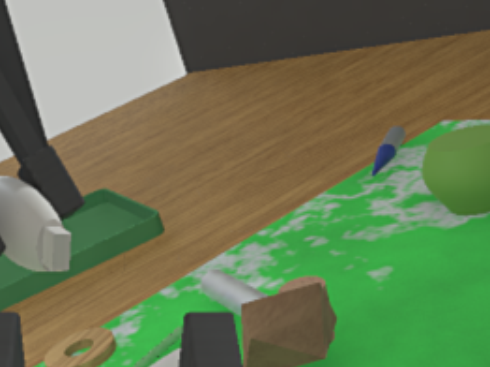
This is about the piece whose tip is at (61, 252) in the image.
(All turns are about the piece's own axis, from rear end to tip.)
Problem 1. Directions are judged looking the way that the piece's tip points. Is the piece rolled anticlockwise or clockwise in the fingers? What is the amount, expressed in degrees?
Anticlockwise, 28°
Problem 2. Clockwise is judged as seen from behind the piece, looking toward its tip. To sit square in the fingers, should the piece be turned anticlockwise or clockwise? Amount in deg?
Clockwise, 28°
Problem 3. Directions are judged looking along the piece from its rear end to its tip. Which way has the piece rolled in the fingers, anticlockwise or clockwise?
Anticlockwise
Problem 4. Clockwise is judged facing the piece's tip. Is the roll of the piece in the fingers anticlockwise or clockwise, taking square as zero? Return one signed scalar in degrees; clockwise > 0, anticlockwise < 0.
28
